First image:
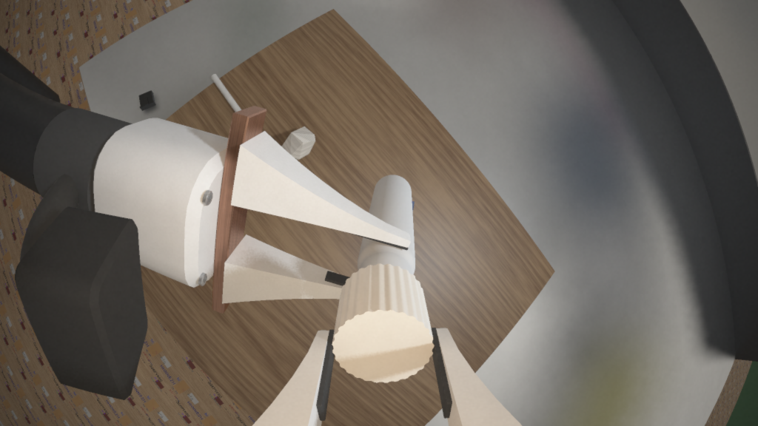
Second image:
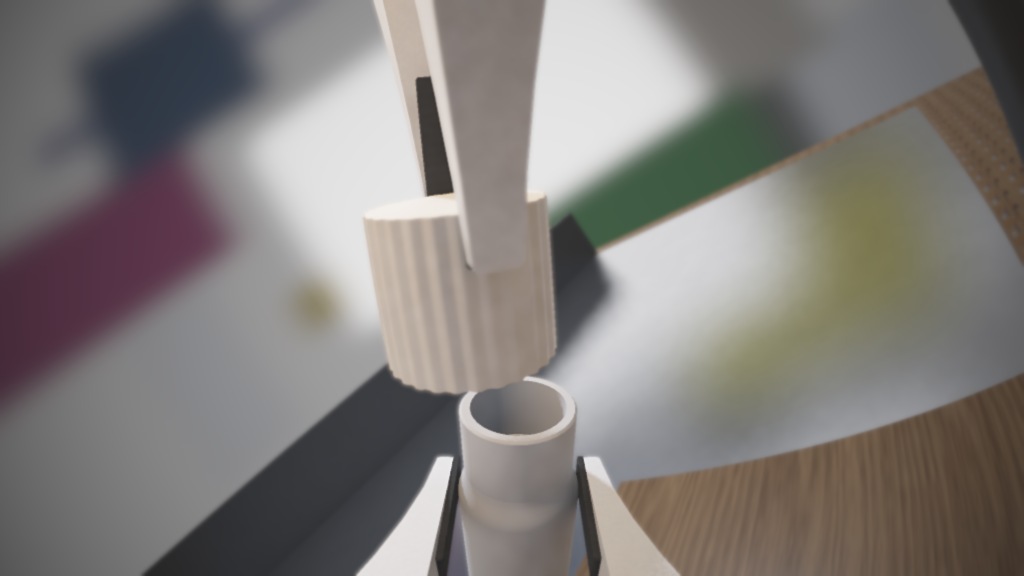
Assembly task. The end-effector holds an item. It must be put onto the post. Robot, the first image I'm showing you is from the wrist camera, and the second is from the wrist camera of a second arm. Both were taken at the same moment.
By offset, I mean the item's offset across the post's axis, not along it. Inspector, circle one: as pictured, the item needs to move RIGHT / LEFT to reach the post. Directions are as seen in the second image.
Right

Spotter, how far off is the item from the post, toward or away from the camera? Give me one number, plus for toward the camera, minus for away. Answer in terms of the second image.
+2 mm
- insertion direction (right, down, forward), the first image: [0.05, -0.39, 0.92]
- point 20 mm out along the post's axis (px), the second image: (517, 292)

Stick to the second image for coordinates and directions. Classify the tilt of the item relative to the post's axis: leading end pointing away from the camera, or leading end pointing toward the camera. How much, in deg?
2.9° toward

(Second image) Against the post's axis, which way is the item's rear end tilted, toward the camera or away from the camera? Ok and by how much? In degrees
2.9° away
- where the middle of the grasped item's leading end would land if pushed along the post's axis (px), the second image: (475, 412)
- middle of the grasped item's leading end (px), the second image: (472, 350)
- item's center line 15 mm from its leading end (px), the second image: (460, 253)
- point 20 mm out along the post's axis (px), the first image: (379, 336)
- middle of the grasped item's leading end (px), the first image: (382, 299)

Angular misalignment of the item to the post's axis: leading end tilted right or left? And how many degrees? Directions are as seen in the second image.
4.5° right

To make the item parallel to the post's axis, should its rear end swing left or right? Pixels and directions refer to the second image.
right
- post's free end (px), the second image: (518, 405)
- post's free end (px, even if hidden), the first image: (383, 295)
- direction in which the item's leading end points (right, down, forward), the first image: [-0.02, -0.33, 0.94]
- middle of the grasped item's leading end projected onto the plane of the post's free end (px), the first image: (384, 278)
